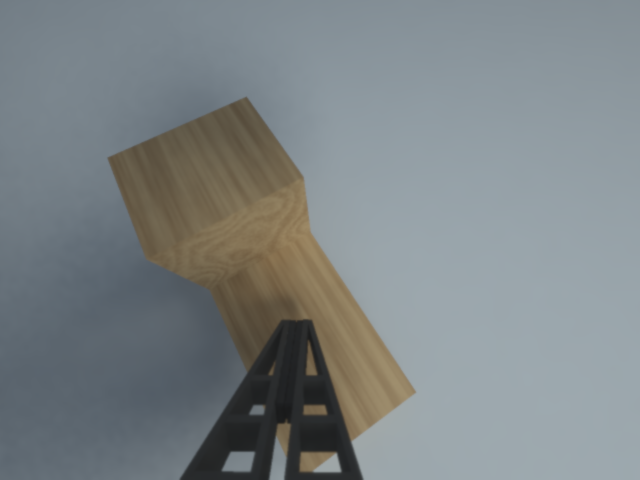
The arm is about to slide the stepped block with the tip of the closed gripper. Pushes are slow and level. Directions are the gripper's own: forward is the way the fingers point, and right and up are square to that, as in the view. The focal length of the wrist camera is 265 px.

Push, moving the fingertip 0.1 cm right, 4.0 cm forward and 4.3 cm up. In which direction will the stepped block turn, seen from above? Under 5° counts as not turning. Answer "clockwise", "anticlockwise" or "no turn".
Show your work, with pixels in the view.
The push goes from [297, 327] to [302, 187].
In the view, it goes mostly up.
The center of mass is at [253, 247]. Projected to the push's height, it's at [251, 243].
The push's line passes right of the center of mass.
Pushing up, right of the center of mass, turns it counterclockwise.
Answer: anticlockwise

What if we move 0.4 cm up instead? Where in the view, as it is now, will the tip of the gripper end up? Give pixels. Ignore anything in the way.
[296, 317]

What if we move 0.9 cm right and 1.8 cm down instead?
[323, 365]

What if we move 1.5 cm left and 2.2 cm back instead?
[236, 379]
